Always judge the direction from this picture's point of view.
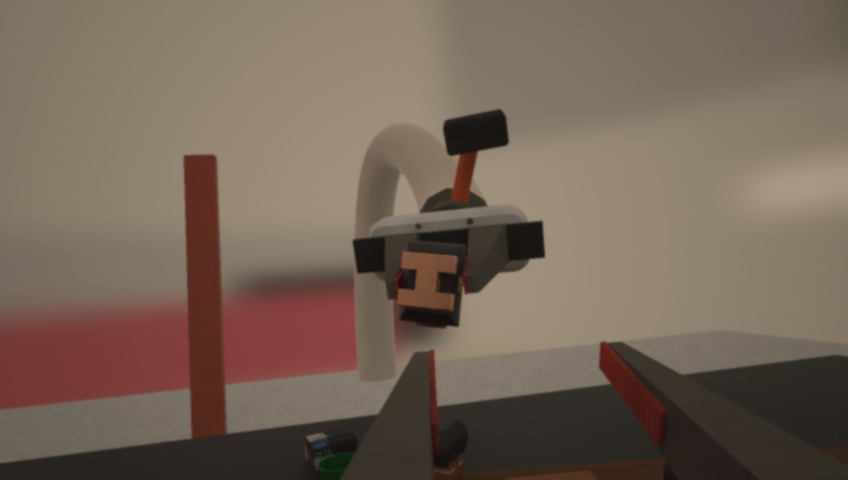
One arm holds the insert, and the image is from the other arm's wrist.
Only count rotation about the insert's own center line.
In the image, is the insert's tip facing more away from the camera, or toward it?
toward
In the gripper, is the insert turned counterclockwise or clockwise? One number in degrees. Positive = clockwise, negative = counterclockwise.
+10
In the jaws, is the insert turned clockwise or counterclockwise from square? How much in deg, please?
10° clockwise
